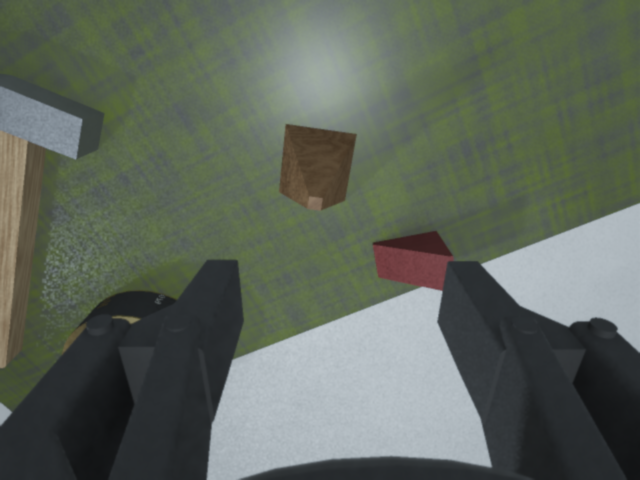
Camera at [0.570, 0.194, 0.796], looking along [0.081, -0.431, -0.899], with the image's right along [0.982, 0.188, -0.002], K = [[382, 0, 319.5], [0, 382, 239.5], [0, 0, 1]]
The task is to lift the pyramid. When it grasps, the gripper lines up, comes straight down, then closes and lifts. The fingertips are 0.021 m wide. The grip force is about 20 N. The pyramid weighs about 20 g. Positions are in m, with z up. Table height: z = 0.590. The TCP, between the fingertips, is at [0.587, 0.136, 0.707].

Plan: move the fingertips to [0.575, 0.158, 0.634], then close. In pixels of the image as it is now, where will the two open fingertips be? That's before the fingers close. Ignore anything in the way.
[250, 147] and [382, 148]

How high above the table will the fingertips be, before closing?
0.044 m

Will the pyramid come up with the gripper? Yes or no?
No

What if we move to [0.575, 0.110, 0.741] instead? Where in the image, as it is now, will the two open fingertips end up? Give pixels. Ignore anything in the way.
[145, 465] and [396, 466]

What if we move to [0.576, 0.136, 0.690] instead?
[215, 256] and [392, 257]

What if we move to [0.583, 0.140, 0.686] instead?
[239, 244] and [413, 245]

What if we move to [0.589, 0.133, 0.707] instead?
[244, 301] and [442, 302]

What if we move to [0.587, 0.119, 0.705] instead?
[236, 337] and [422, 338]

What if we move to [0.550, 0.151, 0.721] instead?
[64, 245] and [318, 247]
